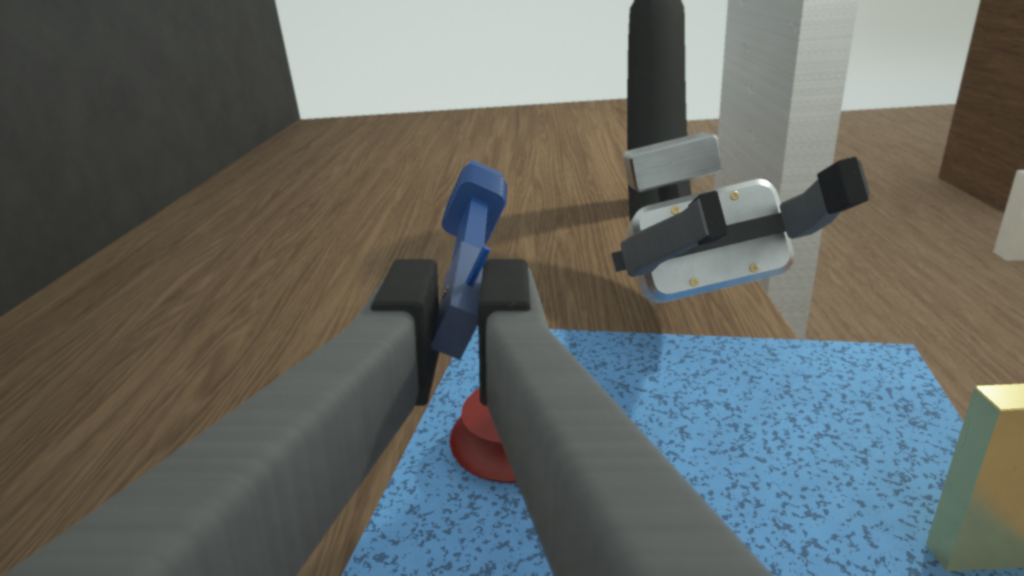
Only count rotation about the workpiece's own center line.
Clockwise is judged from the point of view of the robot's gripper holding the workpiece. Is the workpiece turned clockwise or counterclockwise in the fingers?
Clockwise
